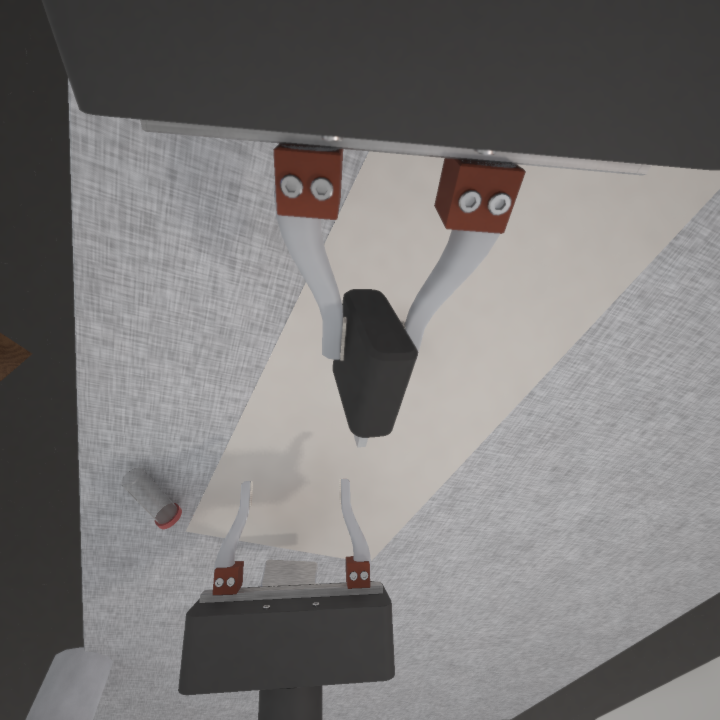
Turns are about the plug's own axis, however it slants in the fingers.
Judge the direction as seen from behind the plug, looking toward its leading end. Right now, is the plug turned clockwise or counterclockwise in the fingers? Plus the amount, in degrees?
counterclockwise, 15°

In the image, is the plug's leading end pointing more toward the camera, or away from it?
away

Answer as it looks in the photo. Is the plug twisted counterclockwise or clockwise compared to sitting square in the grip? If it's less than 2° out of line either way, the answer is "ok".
counterclockwise
